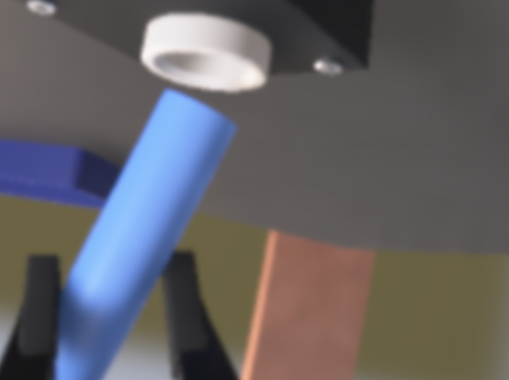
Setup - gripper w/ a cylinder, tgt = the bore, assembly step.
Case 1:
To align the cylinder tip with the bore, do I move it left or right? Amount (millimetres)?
left, 1 mm

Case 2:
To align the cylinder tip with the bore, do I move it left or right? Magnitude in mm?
left, 1 mm

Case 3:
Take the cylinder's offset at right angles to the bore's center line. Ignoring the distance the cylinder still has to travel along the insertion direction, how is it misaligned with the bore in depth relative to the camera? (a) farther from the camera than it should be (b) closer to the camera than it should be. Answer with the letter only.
b

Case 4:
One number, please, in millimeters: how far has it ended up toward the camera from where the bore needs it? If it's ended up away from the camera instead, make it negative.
+4 mm

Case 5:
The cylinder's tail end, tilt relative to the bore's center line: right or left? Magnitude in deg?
left, 17°

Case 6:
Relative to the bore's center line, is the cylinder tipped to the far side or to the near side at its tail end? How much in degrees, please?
far side, 8°

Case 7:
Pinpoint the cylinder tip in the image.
(201, 109)

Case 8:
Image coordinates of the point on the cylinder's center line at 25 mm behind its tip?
(135, 235)

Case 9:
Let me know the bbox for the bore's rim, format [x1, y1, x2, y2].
[160, 54, 248, 85]

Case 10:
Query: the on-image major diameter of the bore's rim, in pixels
89 px

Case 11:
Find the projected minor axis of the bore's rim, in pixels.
27 px

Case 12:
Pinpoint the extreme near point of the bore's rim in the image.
(206, 56)

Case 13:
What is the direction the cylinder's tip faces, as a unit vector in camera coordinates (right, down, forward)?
[0.46, -0.89, -0.03]

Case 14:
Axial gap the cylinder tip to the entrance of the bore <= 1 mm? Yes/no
no

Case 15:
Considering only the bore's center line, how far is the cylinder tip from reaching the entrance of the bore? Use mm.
8 mm

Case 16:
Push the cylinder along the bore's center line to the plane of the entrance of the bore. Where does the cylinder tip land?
(208, 65)

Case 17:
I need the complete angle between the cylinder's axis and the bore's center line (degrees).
19°
